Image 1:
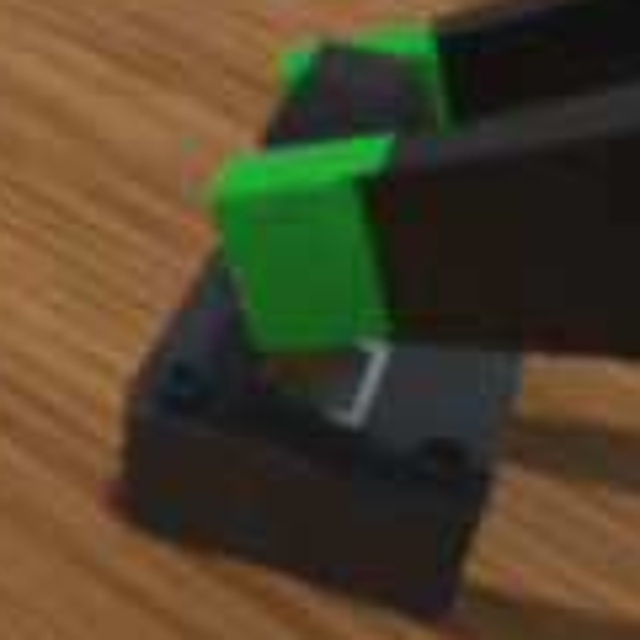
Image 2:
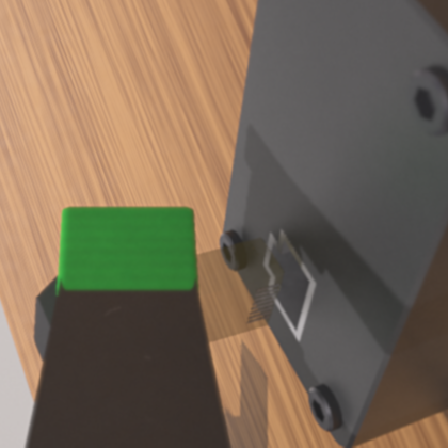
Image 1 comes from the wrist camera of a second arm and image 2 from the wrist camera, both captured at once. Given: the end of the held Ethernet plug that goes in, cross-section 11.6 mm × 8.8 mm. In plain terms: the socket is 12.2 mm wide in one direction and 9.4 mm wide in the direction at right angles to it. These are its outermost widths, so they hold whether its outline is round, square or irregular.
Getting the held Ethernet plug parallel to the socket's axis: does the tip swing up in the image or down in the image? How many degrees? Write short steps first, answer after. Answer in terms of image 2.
Tip at (265,281)
30 mm back along its center line: (62,338)
If it were straight, that would be at (62,351)
The difference has a component of 11.5 px up in the image
At about 7.79 px/mm, that's 11.5 / 7.79 = 1.5 mm
Its back end leans asin(1.5 / 30) = 3° that way, so its tip points down in the image
=> up, 3°
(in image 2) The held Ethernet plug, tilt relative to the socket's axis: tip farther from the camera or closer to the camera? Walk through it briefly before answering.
If it were straight, the held Ethernet plug would be seen about 69° from end-on
It's seen about 64° from end-on
Its back end leans 69 - 64 = 5° closer to the camera, so its tip points farther from the camera
=> farther
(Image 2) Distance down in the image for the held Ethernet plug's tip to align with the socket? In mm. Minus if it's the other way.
1.7
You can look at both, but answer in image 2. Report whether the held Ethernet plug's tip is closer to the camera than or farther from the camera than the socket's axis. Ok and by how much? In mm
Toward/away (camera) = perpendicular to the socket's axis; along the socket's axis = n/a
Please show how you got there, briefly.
Image 2: tip at (265,281), socket at (290,286)
Image 1: tip at (299,365), socket at (332,373)
Let g be the gap along the axis, d the offset away from image 2's camera, and s the offset downward in image 2
s ≈ -1.7 mm
In image 2 it looks 3.0 mm out along the axis: 0.93 g + 0.37 d = 3.0
In image 1 it looks 0.1 mm out along the axis: 0.79 g - 0.5 d - 0.37 s = 0.1
Solving: g = 1.7 mm, d = 3.8 mm
=> farther, 3.8 mm
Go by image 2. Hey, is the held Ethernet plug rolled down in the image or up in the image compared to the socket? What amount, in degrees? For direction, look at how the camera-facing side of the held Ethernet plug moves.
up, 3°
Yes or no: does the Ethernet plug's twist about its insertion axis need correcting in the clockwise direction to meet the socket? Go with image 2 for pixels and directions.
Yes
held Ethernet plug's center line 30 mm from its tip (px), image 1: (355,90)
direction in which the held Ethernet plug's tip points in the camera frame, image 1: [-0.15, 0.78, 0.61]
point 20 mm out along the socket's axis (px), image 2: (155,333)
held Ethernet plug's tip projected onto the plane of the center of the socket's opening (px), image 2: (276,277)
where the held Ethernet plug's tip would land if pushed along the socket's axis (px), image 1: (297,378)
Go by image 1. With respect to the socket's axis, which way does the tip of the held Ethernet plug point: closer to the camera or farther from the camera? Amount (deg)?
closer, 6°
